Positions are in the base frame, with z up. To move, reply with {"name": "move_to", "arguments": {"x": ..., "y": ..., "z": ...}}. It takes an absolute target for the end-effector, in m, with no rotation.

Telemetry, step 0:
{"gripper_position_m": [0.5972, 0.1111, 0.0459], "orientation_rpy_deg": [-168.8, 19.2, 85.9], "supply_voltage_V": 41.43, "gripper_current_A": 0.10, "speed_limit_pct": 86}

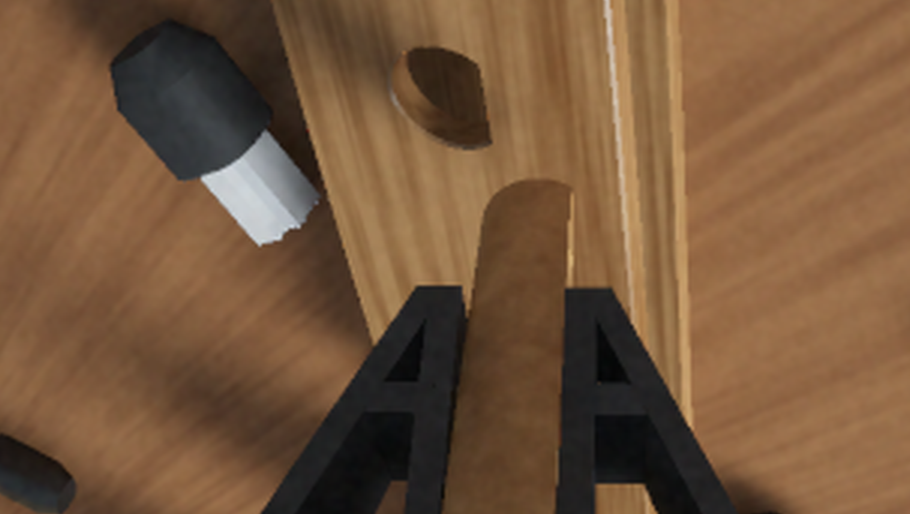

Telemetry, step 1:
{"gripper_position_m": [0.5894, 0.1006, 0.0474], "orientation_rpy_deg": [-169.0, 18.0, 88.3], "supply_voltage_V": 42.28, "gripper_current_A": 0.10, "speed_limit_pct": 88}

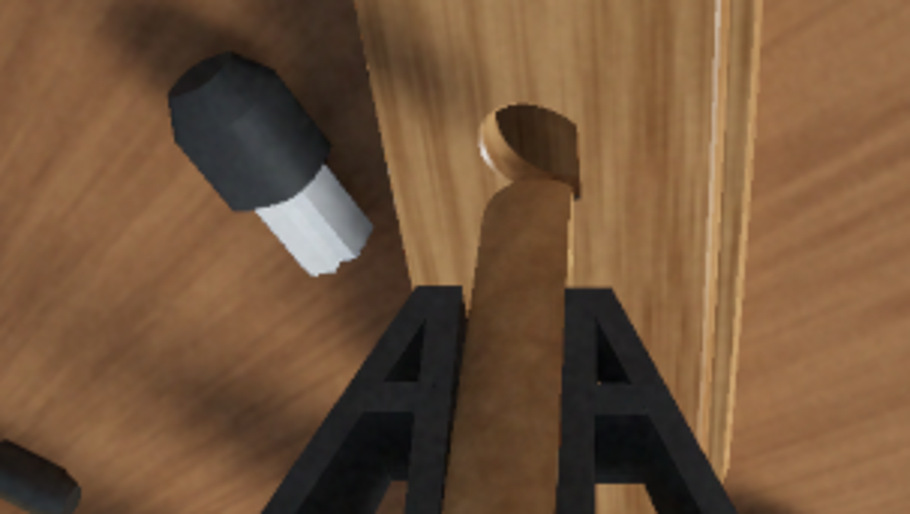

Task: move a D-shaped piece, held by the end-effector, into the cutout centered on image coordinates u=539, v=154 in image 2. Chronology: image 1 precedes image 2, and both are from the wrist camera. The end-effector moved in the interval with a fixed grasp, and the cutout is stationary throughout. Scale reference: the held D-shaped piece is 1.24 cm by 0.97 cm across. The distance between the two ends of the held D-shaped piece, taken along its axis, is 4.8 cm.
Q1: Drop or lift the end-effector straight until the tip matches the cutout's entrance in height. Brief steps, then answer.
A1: Now at [0.5894, 0.1006, 0.0474]
Move by [0.0000, 0.0000, -0.0098]
x: 0.5894 + 0.0000 = 0.5894
y: 0.1006 + 0.0000 = 0.1006
z: 0.0474 - 0.0098 = 0.0376
=> {"name": "move_to", "arguments": {"x": 0.5894, "y": 0.1006, "z": 0.0376}}

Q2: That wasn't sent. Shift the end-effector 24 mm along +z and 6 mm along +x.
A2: {"name": "move_to", "arguments": {"x": 0.5954, "y": 0.1006, "z": 0.0714}}

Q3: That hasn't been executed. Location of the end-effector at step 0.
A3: [0.5972, 0.1111, 0.0459]

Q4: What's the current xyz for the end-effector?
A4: [0.5894, 0.1006, 0.0474]
